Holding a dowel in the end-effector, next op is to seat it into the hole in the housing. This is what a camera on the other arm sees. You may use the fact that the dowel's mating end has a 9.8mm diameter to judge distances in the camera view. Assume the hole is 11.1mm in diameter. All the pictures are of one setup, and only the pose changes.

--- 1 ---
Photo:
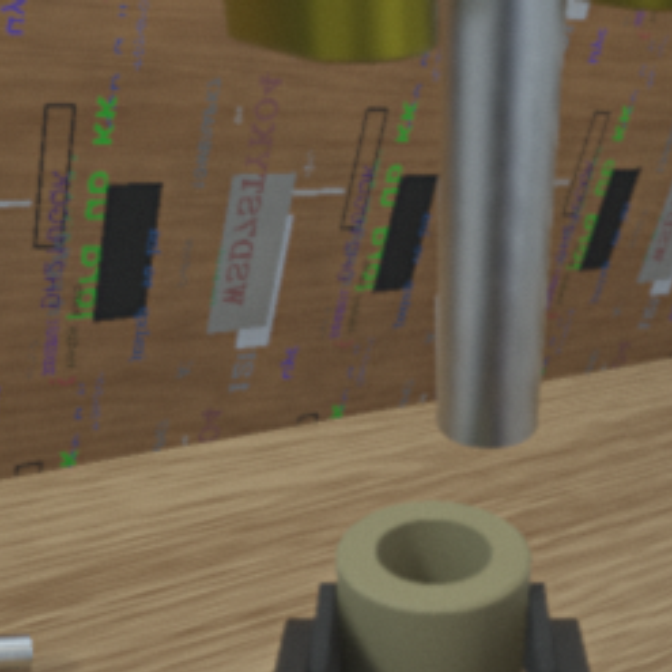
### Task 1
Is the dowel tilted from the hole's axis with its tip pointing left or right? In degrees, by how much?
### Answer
Right, 0.3°
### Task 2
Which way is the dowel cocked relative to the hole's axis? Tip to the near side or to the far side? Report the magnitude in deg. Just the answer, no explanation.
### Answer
Far side, 2.0°
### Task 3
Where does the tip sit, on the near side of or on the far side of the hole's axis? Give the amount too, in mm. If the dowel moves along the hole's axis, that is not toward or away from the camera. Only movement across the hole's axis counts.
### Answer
Far side, 10 mm
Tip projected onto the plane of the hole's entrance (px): (483, 498)

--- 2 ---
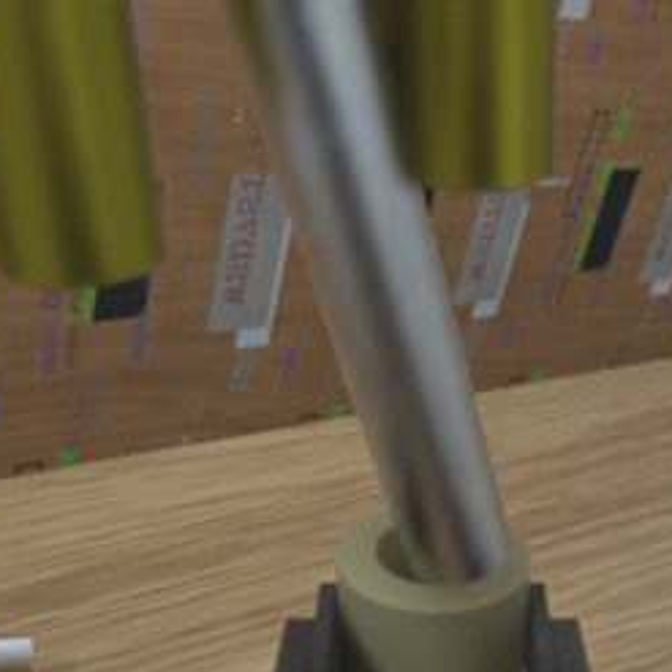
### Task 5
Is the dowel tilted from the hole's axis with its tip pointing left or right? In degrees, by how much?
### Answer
Right, 14.0°
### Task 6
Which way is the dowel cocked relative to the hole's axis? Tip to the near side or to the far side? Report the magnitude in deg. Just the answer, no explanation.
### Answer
Far side, 8.3°
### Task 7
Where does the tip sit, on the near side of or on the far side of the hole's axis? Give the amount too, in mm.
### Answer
Near side, 3 mm
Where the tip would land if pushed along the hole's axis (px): (458, 571)

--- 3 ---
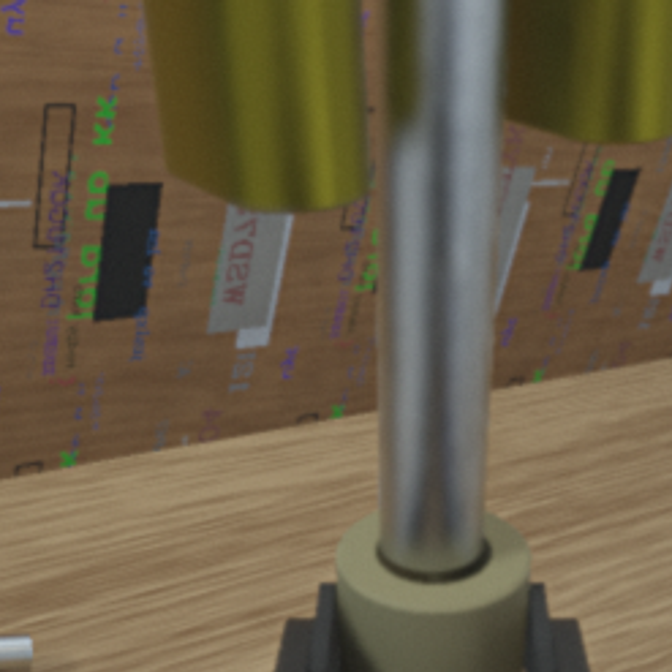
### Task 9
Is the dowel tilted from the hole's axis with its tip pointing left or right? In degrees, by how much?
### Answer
Left, 0.1°
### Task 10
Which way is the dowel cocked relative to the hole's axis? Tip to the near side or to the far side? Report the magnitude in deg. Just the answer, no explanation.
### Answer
Near side, 0.1°
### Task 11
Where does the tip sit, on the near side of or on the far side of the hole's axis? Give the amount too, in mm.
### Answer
0 mm
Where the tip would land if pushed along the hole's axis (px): (431, 548)
